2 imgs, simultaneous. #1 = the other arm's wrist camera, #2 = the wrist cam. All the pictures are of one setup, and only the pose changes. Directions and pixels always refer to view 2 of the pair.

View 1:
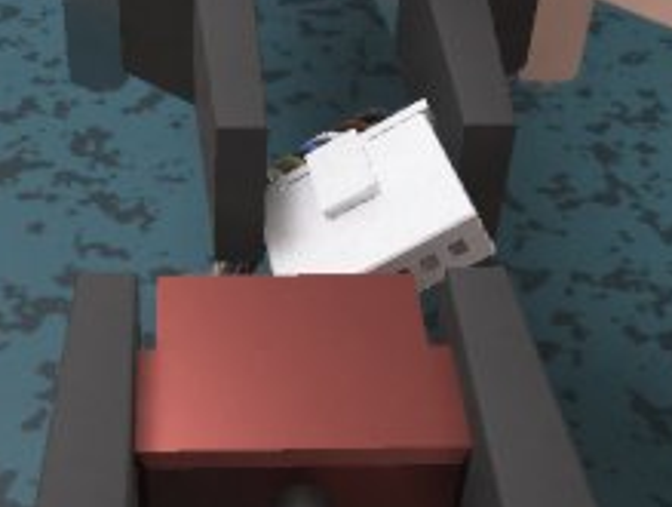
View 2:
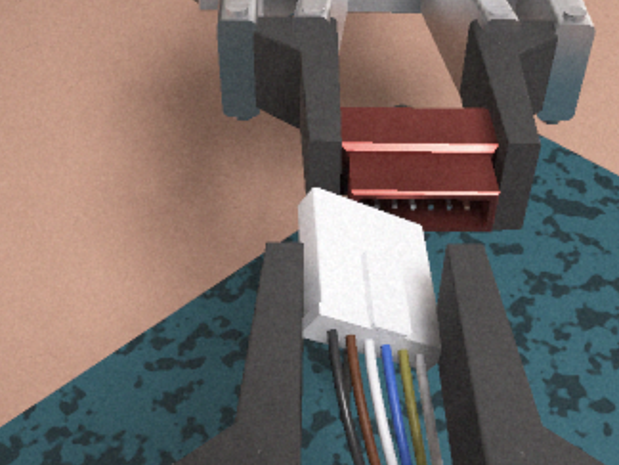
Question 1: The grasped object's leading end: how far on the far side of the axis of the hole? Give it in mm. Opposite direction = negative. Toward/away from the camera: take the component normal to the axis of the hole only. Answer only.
-2.4
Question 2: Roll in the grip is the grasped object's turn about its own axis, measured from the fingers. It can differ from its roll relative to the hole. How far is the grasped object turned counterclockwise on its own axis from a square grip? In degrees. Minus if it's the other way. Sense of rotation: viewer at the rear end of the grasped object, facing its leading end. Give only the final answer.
-30.2
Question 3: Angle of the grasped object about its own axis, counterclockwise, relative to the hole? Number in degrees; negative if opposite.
-29.9
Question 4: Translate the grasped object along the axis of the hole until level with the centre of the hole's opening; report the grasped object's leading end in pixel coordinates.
(360, 208)
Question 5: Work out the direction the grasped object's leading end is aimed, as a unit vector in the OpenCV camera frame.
[-0.06, -0.76, 0.65]

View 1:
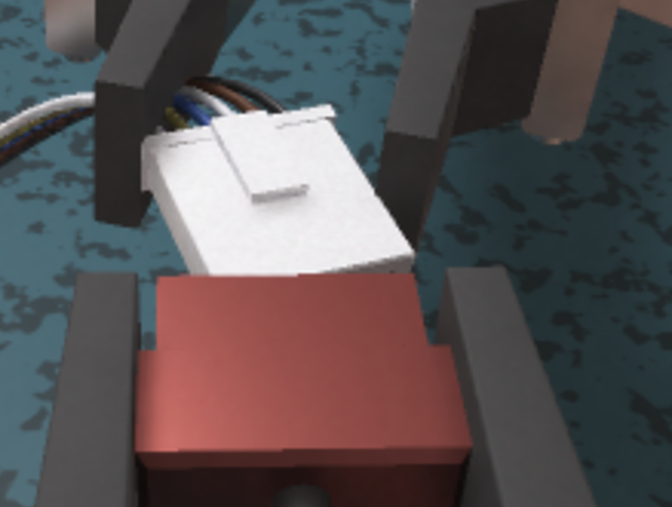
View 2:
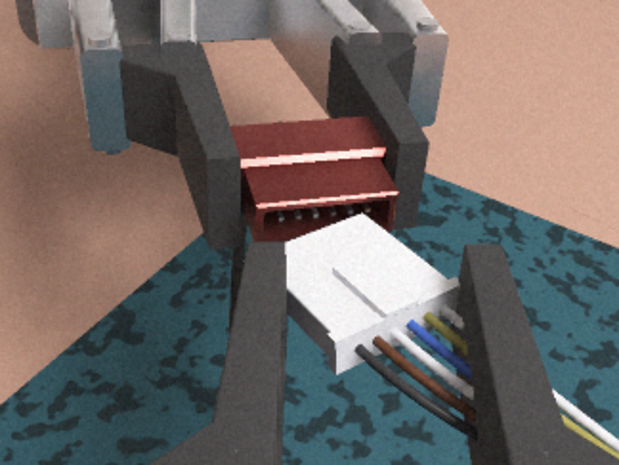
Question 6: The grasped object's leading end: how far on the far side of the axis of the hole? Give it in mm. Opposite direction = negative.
0.5
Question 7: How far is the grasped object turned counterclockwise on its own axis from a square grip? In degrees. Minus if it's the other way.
2.3
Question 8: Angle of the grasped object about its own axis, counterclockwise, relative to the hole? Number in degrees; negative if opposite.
3.2
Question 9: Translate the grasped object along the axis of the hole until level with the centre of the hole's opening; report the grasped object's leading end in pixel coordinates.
(304, 232)
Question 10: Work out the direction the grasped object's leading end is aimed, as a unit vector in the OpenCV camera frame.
[-0.55, -0.46, 0.70]

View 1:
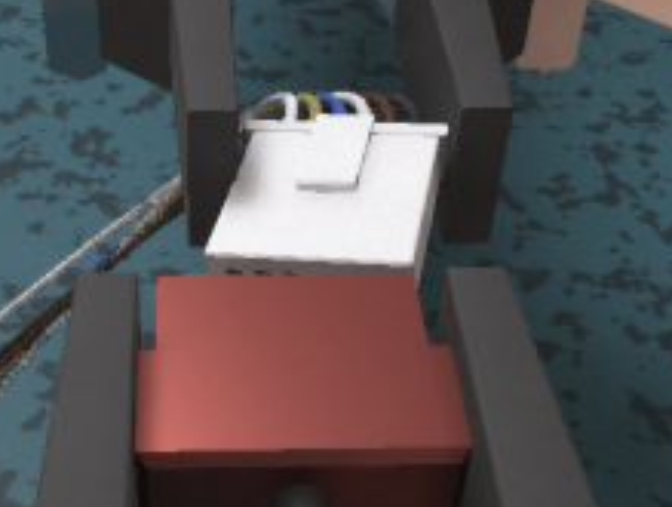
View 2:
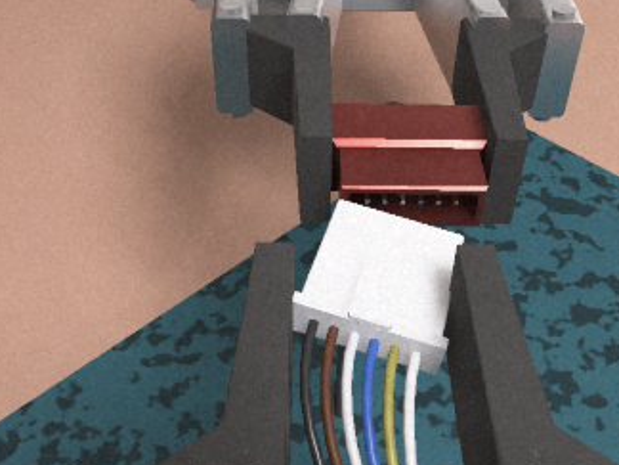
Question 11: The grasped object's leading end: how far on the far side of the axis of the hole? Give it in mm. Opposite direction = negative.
0.3
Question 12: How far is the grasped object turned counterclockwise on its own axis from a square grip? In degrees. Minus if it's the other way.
-7.7
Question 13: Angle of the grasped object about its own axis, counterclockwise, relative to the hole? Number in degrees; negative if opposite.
-7.9
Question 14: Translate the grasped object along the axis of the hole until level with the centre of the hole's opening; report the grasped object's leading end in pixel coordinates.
(396, 211)
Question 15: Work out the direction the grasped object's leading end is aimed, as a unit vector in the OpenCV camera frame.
[0.26, -0.64, 0.72]
